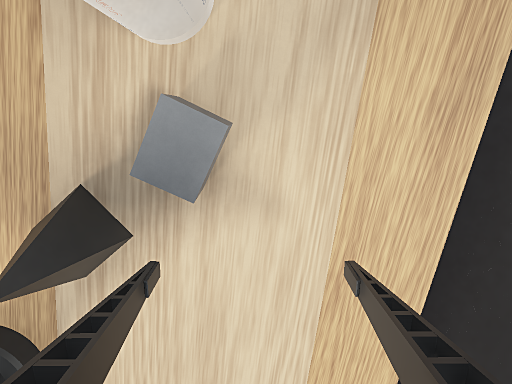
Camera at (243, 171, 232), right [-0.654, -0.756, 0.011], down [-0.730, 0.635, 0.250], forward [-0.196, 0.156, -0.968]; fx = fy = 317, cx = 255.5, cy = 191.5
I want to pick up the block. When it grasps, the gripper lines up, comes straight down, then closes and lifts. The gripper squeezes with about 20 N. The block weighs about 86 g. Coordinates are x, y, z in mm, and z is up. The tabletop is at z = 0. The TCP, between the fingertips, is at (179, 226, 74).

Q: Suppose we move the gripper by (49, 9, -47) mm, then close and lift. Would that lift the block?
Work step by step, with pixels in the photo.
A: Open fingertips: (118, 193) and (269, 193)
Their height above the table: 27 mm
Way in: clear.
The fingers overlap it by 16 mm from their tips.
They meet a corner or a slope.
That's too steep for friction to hold.
Answer: No

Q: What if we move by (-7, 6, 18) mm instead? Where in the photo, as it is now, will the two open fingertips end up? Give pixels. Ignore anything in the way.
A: (152, 302) and (353, 302)

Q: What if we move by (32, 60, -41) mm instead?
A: (81, 260) and (229, 260)

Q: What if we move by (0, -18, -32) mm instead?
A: (194, 227) and (352, 227)

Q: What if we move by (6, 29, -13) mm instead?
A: (124, 280) and (293, 280)
